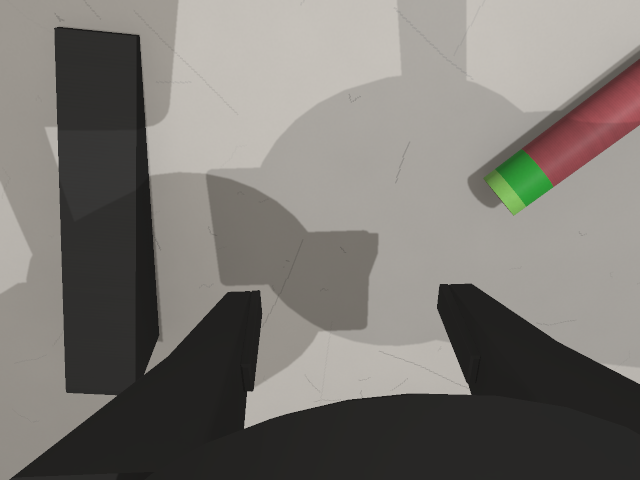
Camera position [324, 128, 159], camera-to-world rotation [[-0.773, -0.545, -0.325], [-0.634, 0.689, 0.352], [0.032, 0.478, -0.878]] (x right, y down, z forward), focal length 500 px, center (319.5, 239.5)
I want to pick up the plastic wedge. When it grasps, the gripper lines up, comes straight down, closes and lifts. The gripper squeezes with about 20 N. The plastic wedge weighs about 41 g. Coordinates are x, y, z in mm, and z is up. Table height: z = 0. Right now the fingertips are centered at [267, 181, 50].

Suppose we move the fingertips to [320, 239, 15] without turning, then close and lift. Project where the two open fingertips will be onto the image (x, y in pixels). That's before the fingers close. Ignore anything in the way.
[34, 272] and [176, 267]

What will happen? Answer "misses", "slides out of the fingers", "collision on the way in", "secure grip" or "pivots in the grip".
secure grip
